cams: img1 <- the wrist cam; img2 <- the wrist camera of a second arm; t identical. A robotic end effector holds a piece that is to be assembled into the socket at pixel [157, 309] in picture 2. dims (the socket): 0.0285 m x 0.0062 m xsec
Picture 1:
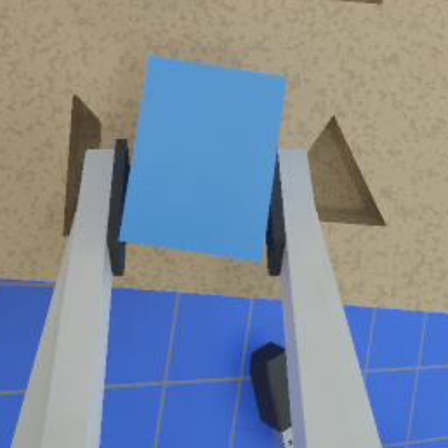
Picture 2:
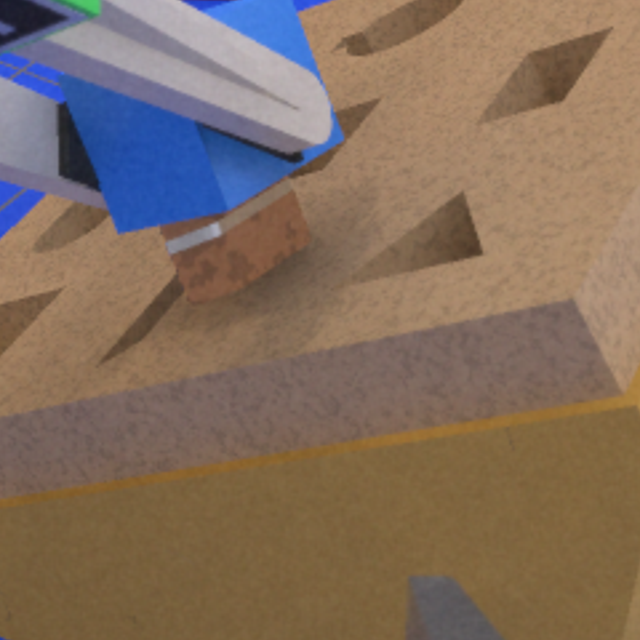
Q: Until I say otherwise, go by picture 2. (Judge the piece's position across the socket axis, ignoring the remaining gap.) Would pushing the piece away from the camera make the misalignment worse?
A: No
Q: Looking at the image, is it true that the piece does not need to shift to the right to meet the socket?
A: Yes
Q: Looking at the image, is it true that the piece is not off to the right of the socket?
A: No
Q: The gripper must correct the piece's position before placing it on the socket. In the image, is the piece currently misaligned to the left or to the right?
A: To the right
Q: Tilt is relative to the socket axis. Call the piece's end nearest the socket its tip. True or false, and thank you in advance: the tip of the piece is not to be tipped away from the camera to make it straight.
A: False
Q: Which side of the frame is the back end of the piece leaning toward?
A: Right
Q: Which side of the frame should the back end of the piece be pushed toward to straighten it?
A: Left
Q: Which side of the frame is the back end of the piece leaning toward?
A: Right
